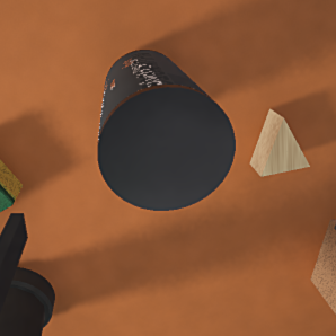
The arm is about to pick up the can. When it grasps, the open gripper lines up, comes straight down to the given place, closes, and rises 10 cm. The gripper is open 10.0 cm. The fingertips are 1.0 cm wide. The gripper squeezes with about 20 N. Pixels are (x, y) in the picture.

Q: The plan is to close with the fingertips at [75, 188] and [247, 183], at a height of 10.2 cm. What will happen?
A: It slips out as the fingers close.
